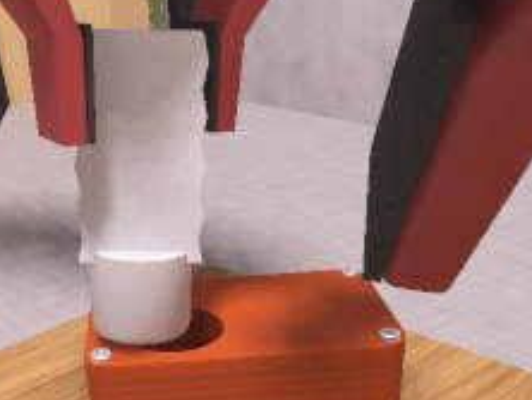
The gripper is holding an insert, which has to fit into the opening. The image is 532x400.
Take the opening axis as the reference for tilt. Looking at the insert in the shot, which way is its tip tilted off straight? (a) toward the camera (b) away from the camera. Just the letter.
a
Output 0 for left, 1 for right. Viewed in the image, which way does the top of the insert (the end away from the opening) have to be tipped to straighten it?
0
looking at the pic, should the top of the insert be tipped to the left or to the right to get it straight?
left
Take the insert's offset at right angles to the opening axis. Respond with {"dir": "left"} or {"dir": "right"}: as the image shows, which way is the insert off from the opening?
{"dir": "left"}
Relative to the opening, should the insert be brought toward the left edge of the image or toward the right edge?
It should be brought toward the right edge.
